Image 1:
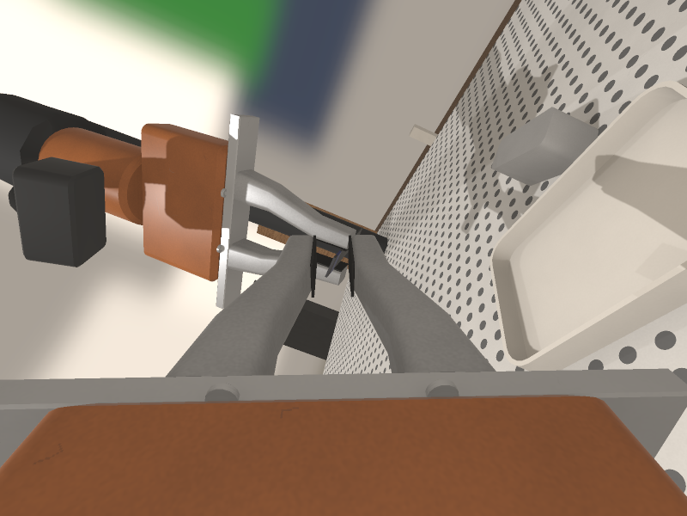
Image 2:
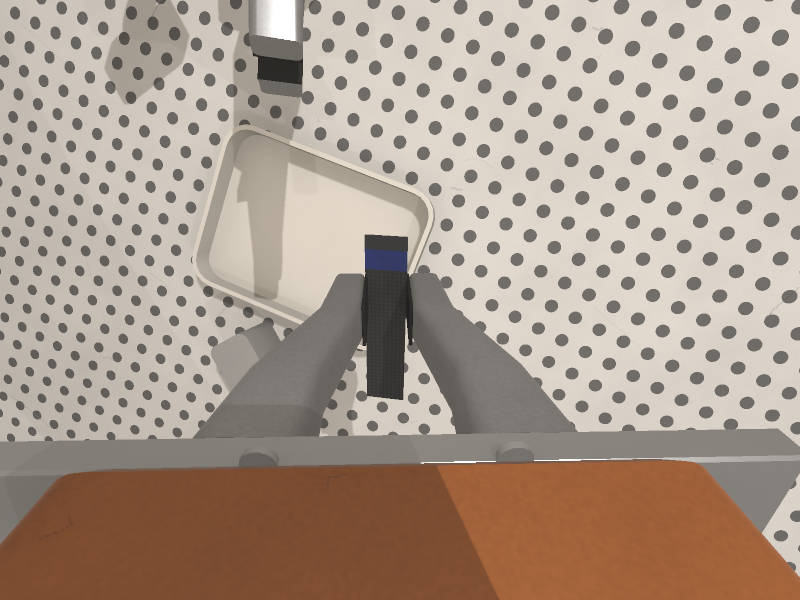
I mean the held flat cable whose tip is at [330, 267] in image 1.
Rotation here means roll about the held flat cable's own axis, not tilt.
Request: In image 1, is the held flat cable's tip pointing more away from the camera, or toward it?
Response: Toward

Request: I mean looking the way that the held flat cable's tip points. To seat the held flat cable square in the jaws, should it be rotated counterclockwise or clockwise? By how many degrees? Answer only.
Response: Clockwise, 11 degrees
